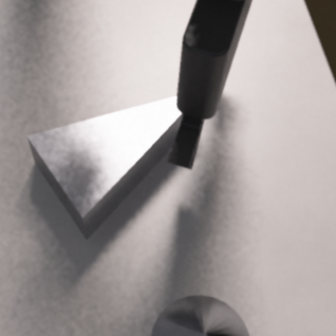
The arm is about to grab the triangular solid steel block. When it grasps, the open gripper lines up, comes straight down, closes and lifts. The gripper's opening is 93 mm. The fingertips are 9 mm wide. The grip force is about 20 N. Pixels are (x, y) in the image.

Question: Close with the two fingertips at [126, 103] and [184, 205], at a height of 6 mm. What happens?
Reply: It swings in the fingers, since they grip too far from its center of mass.
